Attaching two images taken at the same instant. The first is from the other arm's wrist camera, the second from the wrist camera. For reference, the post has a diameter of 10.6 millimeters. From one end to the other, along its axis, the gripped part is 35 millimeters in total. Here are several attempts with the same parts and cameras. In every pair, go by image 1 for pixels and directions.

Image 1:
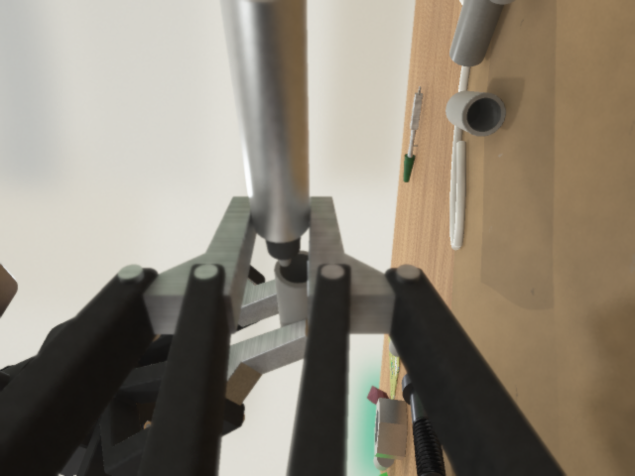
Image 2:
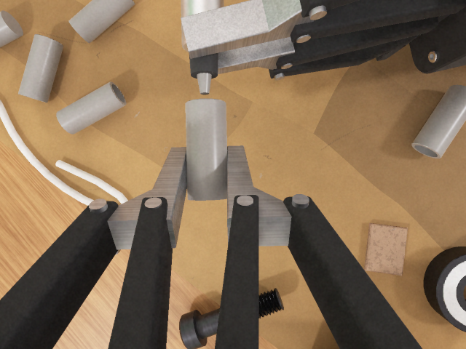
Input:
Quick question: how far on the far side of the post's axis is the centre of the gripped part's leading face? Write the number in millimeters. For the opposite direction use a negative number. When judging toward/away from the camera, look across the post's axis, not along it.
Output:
-0.5
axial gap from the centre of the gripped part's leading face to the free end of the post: 2.5 mm

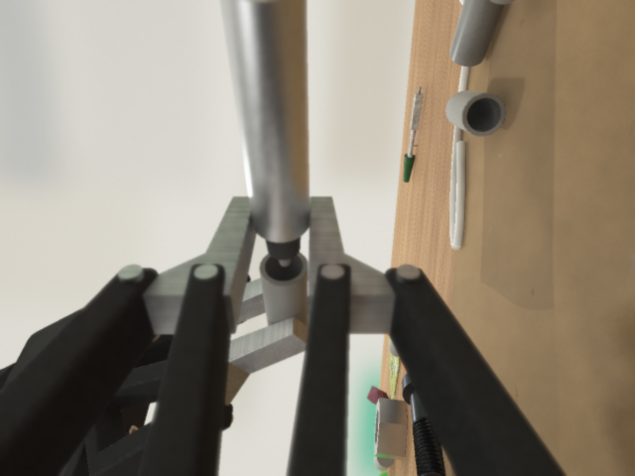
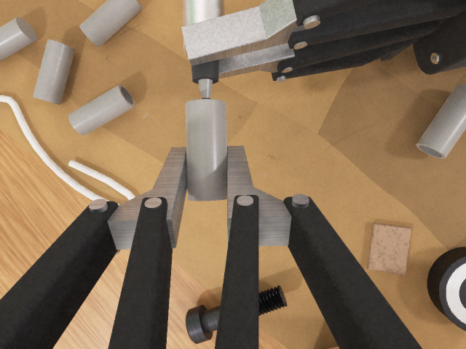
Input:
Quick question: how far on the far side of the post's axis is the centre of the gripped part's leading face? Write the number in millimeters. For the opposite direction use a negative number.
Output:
0.1
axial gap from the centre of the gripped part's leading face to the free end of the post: 1.7 mm

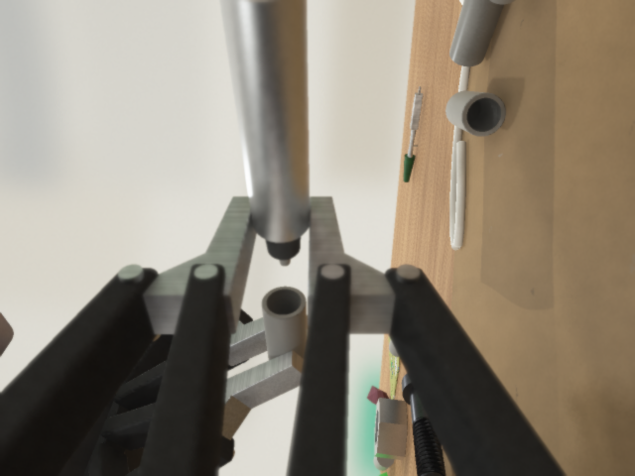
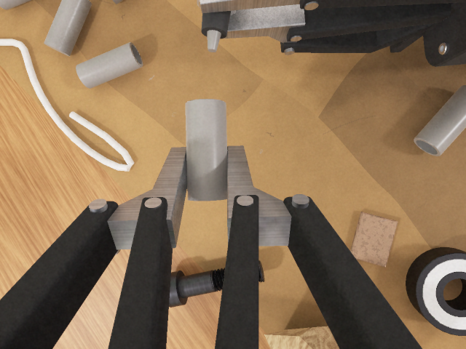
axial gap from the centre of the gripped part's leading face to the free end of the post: 20.0 mm

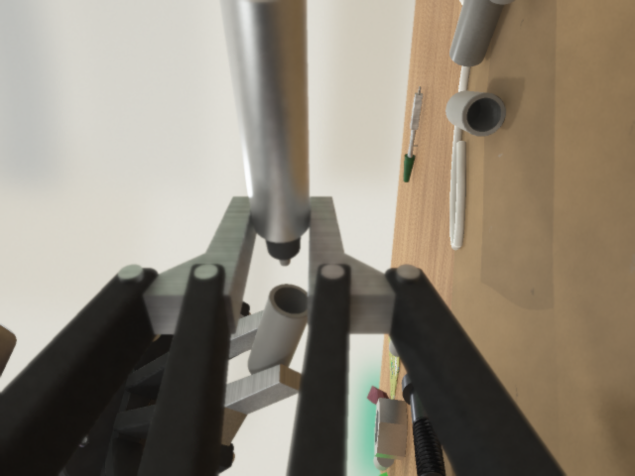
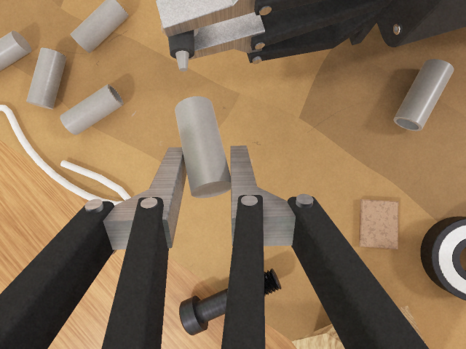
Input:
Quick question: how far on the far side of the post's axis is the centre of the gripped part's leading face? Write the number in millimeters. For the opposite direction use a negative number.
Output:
-3.0
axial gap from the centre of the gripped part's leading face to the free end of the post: 15.2 mm

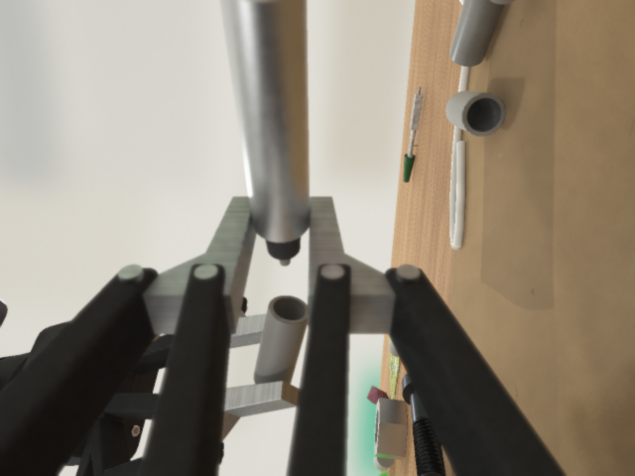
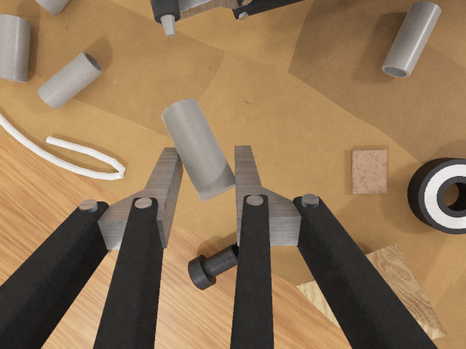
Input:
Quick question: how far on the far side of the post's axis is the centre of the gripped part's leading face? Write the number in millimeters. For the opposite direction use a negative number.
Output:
1.8
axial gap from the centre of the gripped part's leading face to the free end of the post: 27.1 mm
